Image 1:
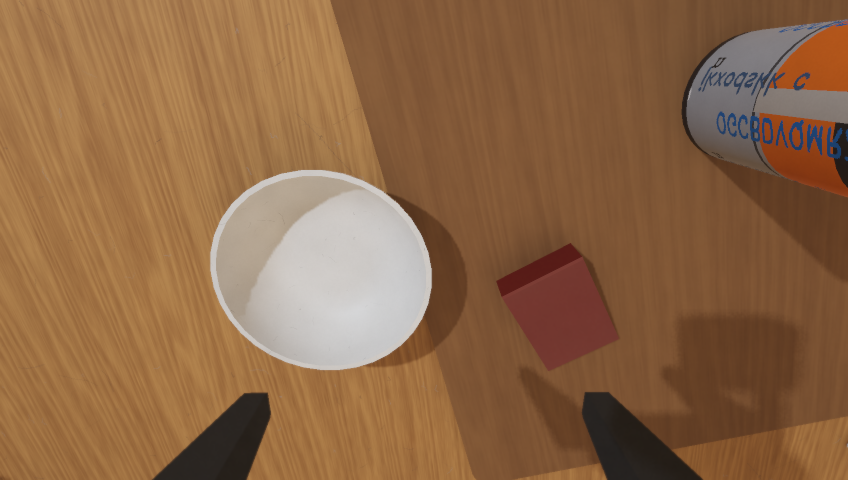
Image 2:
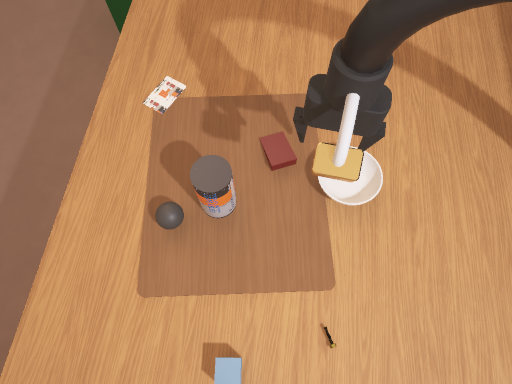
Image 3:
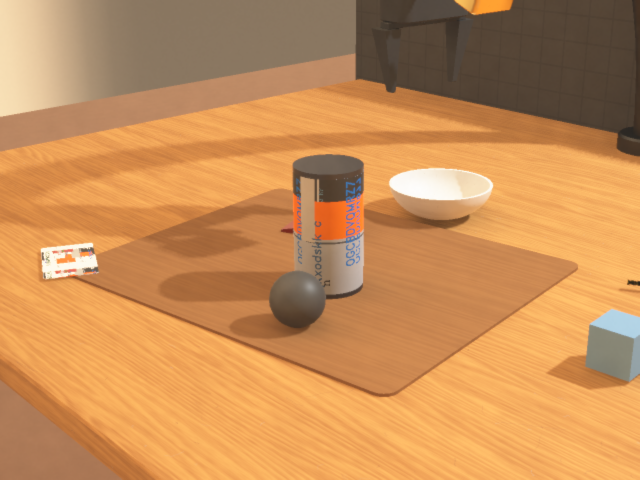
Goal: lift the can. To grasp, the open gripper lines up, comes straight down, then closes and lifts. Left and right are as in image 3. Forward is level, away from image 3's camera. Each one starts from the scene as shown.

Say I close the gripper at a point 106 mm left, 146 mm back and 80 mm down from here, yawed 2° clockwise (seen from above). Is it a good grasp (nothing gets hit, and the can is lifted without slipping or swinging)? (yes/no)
yes

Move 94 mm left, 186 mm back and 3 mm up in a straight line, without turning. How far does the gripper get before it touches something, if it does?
All the way

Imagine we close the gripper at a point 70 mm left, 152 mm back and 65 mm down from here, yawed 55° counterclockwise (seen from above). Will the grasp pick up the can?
No

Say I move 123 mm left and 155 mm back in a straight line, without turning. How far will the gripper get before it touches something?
All the way

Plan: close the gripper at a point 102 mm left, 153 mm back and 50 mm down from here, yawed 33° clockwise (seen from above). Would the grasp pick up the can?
Yes.

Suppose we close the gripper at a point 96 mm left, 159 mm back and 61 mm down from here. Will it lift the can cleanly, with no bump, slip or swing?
Yes.

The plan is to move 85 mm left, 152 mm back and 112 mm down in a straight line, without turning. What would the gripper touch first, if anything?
The can

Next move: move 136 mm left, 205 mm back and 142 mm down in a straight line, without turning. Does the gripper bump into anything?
Yes

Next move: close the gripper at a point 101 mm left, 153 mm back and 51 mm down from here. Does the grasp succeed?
Yes

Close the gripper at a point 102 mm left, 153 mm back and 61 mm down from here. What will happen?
It's held firmly, and lifts cleanly.

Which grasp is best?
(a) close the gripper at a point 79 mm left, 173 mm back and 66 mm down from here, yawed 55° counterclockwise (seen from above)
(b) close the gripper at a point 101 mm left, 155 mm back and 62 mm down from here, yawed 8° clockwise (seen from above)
(b)

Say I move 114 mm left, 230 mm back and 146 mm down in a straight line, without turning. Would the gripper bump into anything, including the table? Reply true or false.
true
